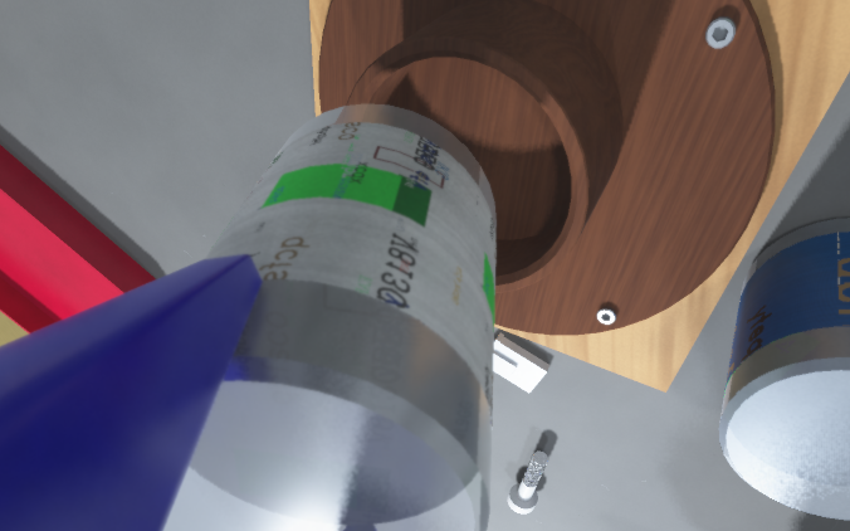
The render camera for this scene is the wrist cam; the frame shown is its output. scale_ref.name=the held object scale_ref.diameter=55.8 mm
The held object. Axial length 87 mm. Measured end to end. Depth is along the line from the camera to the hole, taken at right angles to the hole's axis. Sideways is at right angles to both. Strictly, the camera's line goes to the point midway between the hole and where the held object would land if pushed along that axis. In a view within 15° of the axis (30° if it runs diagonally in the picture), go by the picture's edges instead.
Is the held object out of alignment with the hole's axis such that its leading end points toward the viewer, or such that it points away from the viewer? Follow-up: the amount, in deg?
away, 15°
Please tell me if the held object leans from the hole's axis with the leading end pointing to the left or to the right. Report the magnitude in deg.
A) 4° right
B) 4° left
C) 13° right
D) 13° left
D
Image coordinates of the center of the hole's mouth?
[456, 183]
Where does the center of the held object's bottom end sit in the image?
[383, 217]
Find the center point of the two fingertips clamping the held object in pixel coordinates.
[311, 425]
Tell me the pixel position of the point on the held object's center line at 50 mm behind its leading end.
[342, 347]
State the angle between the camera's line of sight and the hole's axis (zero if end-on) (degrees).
36°
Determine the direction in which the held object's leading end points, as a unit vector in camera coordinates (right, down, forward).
[0.06, -0.66, 0.75]
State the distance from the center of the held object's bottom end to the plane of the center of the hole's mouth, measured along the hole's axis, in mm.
24.1 mm
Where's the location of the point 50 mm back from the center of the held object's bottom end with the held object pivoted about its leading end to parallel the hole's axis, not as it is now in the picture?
[259, 343]
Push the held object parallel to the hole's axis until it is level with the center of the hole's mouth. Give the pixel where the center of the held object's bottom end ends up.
[425, 174]
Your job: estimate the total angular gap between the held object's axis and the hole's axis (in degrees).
20°
